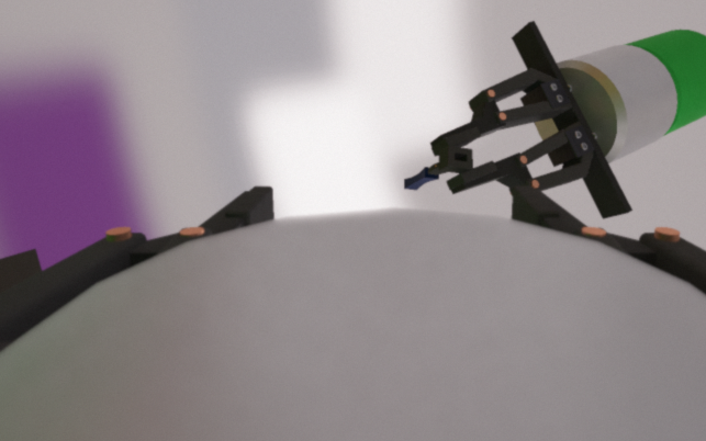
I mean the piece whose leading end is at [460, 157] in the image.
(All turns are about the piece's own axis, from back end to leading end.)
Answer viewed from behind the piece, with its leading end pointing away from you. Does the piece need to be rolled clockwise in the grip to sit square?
Yes
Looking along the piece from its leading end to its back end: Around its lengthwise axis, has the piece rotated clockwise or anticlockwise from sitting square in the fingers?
Clockwise
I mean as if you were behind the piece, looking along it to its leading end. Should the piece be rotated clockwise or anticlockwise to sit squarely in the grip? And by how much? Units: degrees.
26 degrees clockwise
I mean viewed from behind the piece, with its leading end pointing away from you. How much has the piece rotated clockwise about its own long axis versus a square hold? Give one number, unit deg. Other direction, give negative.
-26
